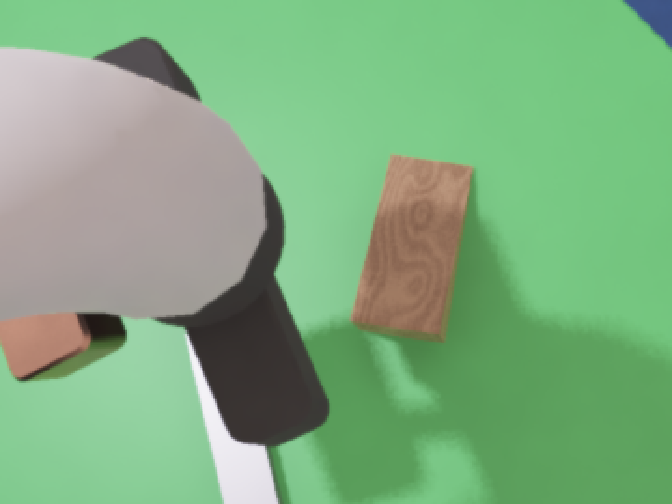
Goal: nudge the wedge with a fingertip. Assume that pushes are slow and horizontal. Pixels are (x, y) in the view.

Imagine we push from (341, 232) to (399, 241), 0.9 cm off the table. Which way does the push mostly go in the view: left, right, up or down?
right

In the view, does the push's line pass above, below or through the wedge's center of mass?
Above it

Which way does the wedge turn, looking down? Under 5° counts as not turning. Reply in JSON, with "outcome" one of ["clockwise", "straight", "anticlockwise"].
{"outcome": "clockwise"}
